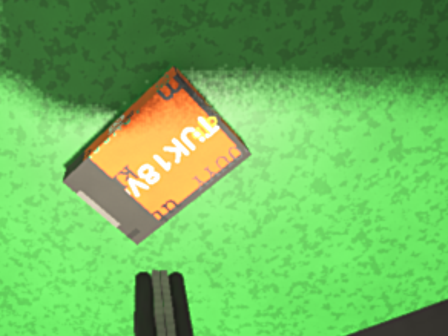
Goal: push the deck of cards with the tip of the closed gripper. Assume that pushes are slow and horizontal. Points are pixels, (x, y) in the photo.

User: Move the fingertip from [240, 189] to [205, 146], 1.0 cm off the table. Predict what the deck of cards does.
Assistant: It slides, and turns counterclockwise by about 25° (seen from above).
